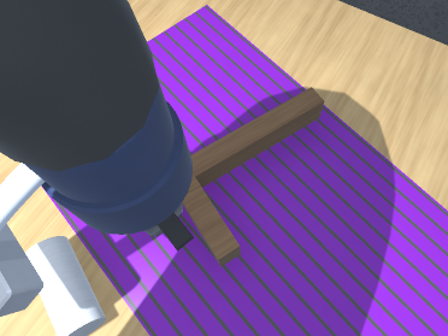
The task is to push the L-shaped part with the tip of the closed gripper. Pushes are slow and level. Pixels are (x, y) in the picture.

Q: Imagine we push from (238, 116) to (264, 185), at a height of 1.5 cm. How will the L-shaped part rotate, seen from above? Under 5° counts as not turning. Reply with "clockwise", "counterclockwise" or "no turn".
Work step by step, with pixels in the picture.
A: In the picture, it goes mostly down.
The center of mass is at (236, 164).
The push's line passes right of the center of mass.
Pushing down, right of the center of mass, turns it clockwise.
Answer: clockwise
